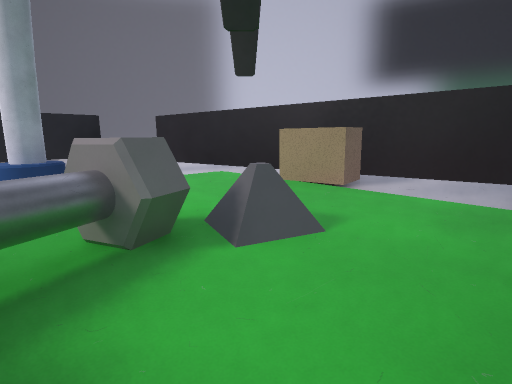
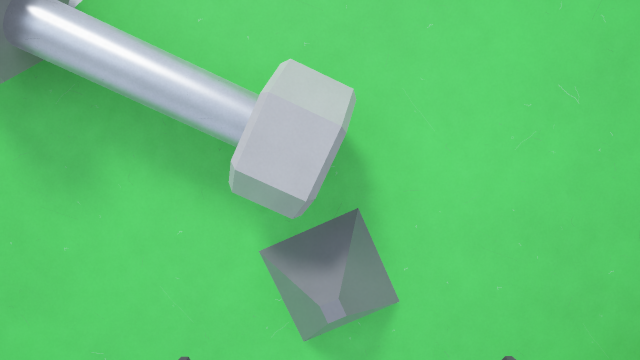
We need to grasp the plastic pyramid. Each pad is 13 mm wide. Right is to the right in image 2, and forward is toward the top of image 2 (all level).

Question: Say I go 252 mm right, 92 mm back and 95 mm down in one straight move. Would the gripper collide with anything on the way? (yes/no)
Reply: yes
